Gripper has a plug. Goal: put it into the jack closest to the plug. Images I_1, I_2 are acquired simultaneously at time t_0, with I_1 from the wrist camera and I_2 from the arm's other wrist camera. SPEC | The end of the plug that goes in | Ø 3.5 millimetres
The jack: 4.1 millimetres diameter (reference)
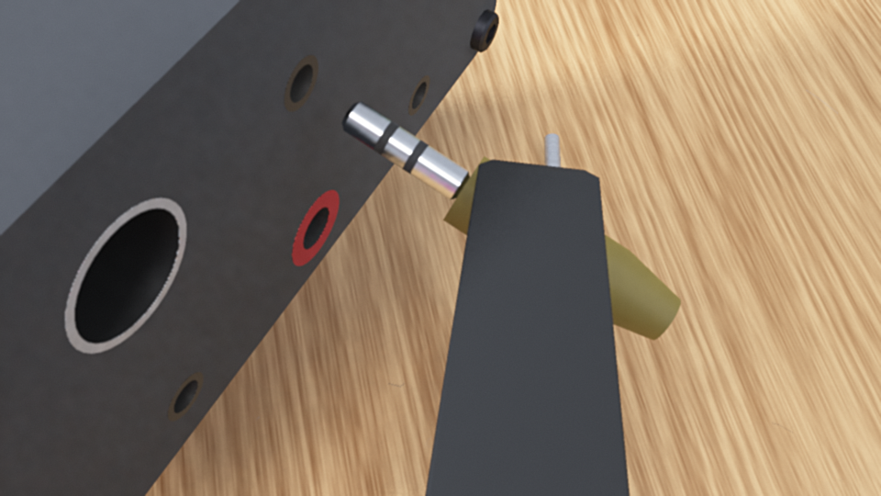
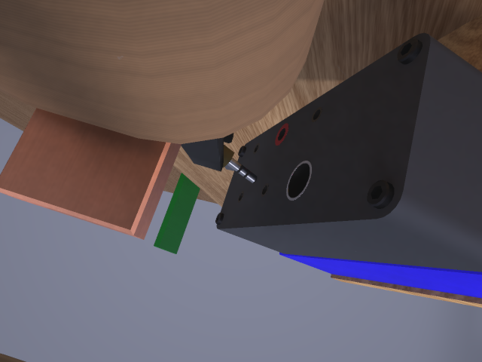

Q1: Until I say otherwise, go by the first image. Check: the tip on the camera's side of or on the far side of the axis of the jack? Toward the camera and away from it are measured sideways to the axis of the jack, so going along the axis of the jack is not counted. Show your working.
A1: The first image: tip at [348, 113], jack at [301, 83]
The second image: tip at [255, 180], jack at [264, 190]
Let g be the gap along the axis, d the offset away from the first image's camera, and s the offset downward in the first image
s ≈ 0.7 mm
In the first image it looks 5.5 mm out along the axis: 0.91 g + 0.42 d = 5.5
In the second image it looks -2.1 mm across the axis (down is positive): -0.6 d - 0.8 s = -2.1
Solving: g = 4.9 mm, d = 2.6 mm
Answer: far side

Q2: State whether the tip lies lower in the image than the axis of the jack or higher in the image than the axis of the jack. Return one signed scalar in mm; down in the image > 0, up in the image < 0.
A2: +0.7

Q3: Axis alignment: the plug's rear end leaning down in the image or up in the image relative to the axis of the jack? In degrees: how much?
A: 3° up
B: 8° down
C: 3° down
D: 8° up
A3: B

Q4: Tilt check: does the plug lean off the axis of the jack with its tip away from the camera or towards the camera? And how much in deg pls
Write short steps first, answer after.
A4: If it were straight, the plug would be seen about 69° from end-on
It's seen about 80° from end-on
Its rear end leans 80 - 69 = 11° away from the camera, so its tip points towards the camera
Answer: 11° towards
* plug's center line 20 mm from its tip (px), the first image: [513, 220]
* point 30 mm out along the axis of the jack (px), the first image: [572, 211]
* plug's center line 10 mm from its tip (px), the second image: [236, 165]
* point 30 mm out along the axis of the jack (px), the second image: [198, 161]
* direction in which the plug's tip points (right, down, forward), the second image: [0.78, 0.58, 0.22]
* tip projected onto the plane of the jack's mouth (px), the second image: [265, 184]
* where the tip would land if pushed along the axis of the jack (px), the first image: [308, 94]

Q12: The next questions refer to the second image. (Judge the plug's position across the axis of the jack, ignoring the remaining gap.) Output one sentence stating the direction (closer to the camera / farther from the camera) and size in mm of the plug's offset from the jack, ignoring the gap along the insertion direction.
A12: The plug is 1.7 mm farther from the camera.
